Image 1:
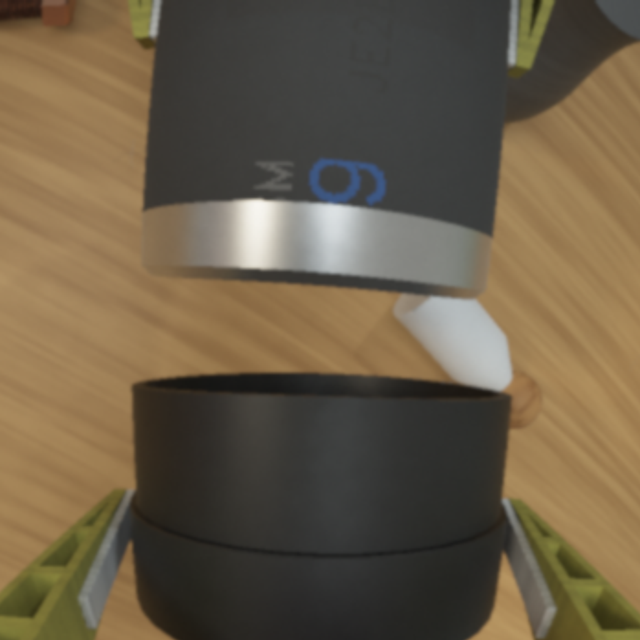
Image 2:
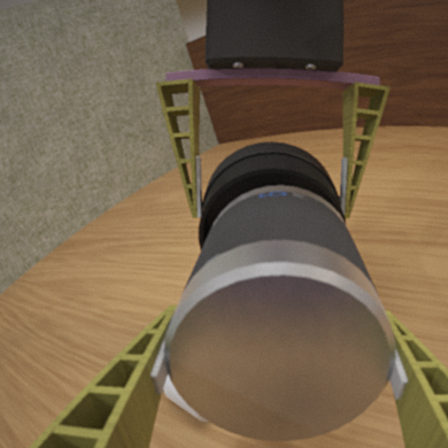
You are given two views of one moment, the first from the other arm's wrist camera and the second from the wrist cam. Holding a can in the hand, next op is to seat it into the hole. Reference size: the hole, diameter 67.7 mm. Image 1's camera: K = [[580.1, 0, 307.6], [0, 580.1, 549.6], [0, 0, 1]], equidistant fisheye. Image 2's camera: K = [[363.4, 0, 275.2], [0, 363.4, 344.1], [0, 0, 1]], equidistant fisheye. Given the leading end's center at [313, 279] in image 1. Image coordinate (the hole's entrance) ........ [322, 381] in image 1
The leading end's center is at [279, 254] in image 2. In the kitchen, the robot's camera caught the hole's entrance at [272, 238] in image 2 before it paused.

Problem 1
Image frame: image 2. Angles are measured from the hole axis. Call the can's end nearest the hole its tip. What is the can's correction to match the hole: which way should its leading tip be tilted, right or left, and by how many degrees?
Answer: Left, 2 degrees

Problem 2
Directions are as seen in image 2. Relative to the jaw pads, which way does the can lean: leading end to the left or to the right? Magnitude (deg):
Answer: 0°

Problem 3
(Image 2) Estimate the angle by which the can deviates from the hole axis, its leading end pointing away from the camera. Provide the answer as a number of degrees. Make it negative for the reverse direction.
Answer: 8

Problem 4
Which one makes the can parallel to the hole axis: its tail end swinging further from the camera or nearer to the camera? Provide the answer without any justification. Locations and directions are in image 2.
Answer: further

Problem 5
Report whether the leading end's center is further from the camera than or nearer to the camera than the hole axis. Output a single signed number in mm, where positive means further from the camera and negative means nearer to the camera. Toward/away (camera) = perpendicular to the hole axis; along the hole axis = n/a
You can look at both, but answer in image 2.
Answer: -3
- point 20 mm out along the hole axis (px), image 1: [324, 278]
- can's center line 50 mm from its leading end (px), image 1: [334, 30]
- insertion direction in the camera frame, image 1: [-0.02, 0.94, 0.34]
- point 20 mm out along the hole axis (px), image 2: [274, 261]
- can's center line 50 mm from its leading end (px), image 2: [279, 320]
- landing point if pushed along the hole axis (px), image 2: [277, 232]
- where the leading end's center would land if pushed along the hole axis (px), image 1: [310, 381]

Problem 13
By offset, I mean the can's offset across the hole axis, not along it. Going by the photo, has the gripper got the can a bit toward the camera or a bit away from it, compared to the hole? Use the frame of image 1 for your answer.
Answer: A bit toward the camera, 3 mm.

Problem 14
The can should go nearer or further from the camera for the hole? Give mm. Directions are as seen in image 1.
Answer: Further, 3 mm.

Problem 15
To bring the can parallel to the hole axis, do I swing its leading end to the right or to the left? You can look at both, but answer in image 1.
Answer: right
